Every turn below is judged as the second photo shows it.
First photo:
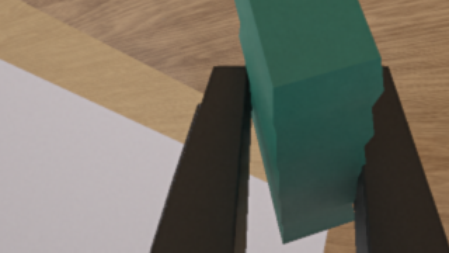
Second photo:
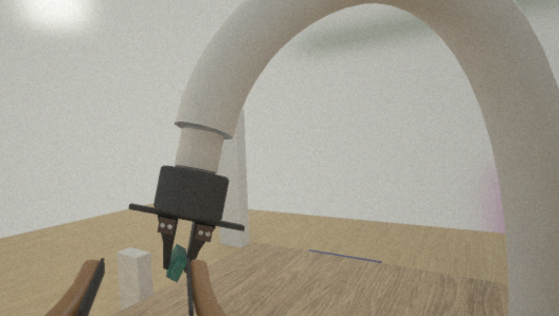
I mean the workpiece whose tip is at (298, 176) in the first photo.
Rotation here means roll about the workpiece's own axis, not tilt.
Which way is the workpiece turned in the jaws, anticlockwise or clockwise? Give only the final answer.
Clockwise
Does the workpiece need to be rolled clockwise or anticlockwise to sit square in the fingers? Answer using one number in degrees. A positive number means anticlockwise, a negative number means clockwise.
16
